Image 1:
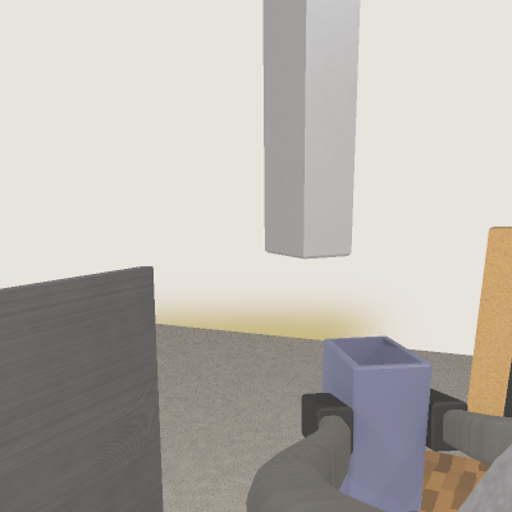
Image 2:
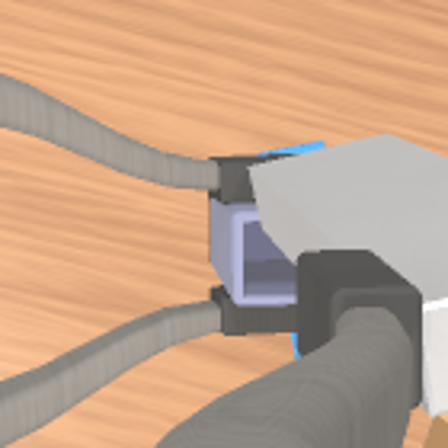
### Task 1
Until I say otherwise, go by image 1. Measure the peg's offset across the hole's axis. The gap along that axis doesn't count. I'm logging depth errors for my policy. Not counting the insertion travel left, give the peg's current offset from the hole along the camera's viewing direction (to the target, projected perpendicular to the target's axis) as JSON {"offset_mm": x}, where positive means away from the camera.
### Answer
{"offset_mm": -7}
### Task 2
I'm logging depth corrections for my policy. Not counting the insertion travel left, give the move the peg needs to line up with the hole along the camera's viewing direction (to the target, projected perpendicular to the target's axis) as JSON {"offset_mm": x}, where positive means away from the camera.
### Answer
{"offset_mm": 7}
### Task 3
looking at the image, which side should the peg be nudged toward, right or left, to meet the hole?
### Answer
right
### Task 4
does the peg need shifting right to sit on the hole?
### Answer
yes
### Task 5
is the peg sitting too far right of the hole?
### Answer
no
